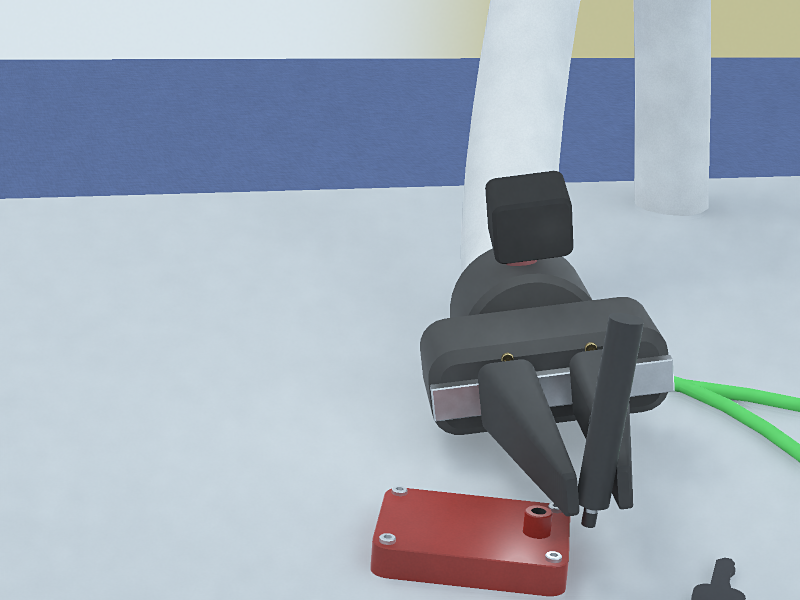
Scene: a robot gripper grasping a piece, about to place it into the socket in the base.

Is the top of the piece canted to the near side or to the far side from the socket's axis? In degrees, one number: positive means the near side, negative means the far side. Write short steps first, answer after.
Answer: If it were straight, the piece would be seen about 65° from end-on
It's seen about 67° from end-on
Its top leans 67 - 65 = 2° to the far side, so its tip points to the near side
Answer: -2
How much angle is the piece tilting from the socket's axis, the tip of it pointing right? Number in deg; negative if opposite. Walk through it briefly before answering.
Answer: Tip at (588, 524)
50 mm back along its center line: (612, 393)
If it were straight, that would be at (603, 394)
The difference has a component of 9.5 px right
At about 2.91 px/mm, that's 9.5 / 2.91 = 3.3 mm
Its top leans asin(3.3 / 50) = 4° that way, so its tip points left
Answer: -4
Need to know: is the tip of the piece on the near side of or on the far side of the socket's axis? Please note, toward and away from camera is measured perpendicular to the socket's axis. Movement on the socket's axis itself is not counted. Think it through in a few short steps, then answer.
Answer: Tip at (588, 524), socket at (538, 511)
Gap along the axis ≈ 1.1 mm
Pushed straight in, it lands at (587, 527)
Its miss has a component of 10.6 px to the near side
Scale that way ≈ 1.21 px/mm
Offset = 10.6 / 1.21 = 8.8 mm
Answer: near side
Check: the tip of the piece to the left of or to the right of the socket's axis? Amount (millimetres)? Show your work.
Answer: Tip at (588, 524), socket at (538, 511)
Gap along the axis ≈ 1.1 mm
Pushed straight in, it lands at (587, 527)
Its miss has a component of 50.6 px right
Scale that way ≈ 2.81 px/mm
Offset = 50.6 / 2.81 = 18.0 mm
Answer: right, 18.0 mm
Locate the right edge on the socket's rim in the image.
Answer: (546, 512)
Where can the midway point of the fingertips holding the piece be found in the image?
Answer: (598, 492)
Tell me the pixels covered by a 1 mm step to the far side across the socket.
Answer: 1.2
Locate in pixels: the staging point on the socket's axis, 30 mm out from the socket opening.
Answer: (546, 434)
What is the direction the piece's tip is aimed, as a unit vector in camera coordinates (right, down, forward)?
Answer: [-0.14, 0.95, 0.29]
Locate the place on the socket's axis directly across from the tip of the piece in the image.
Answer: (539, 508)
